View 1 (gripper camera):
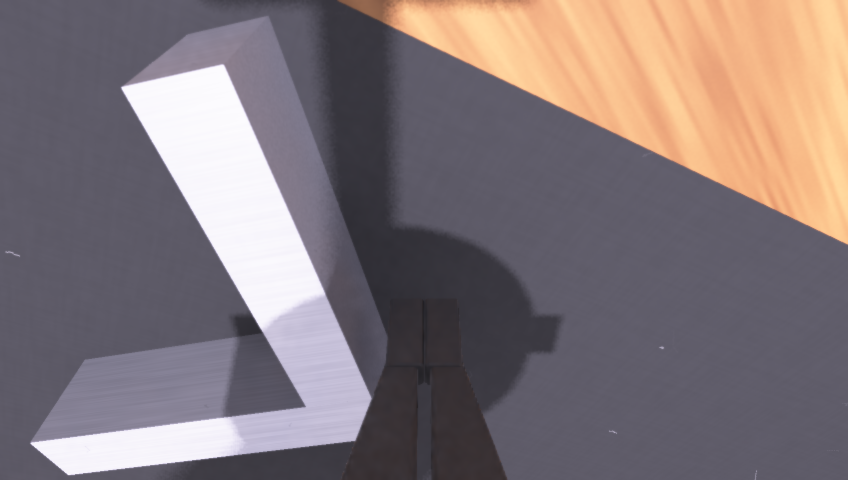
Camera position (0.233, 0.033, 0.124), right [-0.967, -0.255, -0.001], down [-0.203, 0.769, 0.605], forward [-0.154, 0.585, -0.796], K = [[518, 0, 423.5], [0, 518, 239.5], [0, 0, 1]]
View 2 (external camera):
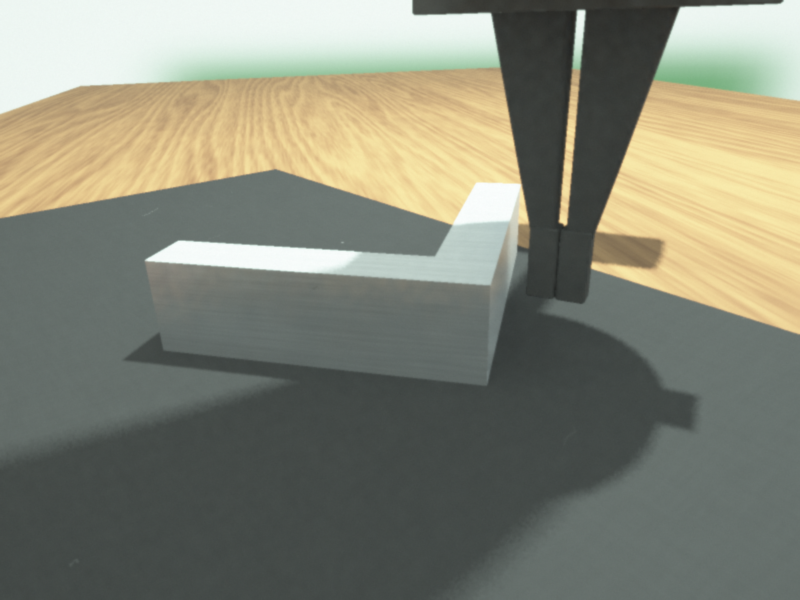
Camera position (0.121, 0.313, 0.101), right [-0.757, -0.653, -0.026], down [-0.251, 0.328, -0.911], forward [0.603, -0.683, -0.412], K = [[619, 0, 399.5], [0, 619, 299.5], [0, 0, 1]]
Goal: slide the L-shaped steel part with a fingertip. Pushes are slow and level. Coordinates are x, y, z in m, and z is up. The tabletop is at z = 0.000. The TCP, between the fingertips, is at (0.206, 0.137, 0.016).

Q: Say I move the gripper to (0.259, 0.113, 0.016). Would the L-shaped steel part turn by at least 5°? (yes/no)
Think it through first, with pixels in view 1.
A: The push goes from (424, 308) to (240, 203).
In view 1, it goes mostly left.
The center of mass is at (250, 331).
The push's line passes above the center of mass.
Pushing left, above the center of mass, turns it counterclockwise.
Answer: yes

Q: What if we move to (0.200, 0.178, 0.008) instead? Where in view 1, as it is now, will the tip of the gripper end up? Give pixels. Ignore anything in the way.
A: (411, 375)

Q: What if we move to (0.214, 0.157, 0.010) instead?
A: (384, 334)

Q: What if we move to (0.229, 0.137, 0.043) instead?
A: (331, 370)

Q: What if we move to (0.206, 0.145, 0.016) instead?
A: (416, 328)

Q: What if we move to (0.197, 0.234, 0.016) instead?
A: (383, 479)
